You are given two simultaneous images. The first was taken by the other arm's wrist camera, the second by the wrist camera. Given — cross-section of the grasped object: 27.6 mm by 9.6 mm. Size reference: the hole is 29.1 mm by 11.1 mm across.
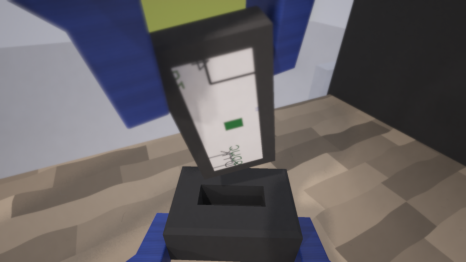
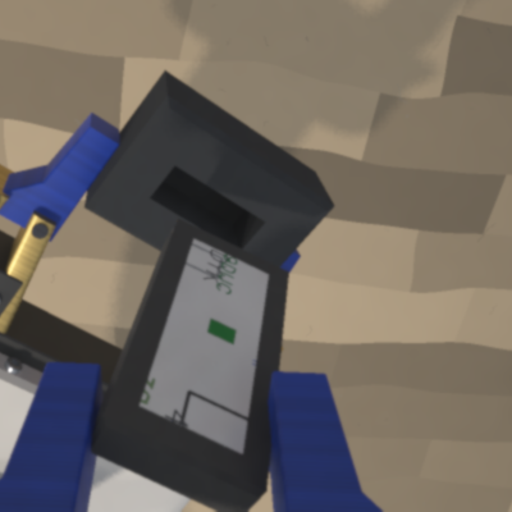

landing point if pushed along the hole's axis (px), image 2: (216, 212)
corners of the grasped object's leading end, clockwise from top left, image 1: (204, 161), (266, 145), (272, 160), (207, 178)
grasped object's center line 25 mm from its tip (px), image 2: (205, 338)
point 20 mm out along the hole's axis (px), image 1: (232, 162)
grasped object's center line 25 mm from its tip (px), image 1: (226, 117)

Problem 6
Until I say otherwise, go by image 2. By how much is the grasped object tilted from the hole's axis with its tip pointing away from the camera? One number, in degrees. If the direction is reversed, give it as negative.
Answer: -2

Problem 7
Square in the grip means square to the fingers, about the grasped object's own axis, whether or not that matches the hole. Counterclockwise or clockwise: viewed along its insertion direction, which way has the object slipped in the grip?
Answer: It has slipped clockwise in the grip.

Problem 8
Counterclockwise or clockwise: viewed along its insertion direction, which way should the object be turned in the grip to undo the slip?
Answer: It should be turned counterclockwise in the grip.

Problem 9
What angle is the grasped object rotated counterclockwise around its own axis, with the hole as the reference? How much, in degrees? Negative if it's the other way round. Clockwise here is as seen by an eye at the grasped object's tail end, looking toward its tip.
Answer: 12
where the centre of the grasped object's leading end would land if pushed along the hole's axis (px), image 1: (236, 194)
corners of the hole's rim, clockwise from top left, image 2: (174, 165), (265, 222), (239, 252), (149, 198)

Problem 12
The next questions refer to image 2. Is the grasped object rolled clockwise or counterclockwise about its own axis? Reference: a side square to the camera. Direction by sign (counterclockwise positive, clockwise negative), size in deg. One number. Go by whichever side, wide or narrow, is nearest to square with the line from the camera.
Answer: -14

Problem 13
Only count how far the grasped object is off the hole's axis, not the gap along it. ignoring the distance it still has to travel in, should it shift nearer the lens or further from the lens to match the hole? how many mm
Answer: nearer the lens, 1 mm

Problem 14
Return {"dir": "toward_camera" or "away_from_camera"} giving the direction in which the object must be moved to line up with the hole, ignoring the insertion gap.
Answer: {"dir": "toward_camera"}
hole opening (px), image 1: (231, 195)
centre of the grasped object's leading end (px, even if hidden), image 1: (237, 161)
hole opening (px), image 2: (208, 210)
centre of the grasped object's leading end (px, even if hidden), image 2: (225, 257)

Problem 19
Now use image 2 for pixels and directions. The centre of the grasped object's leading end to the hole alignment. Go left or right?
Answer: left

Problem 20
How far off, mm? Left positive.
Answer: -2 mm
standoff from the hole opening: 20 mm
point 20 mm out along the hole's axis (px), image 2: (216, 254)

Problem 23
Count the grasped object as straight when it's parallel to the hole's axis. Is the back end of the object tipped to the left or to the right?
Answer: left

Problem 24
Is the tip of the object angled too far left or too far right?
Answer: Too far right
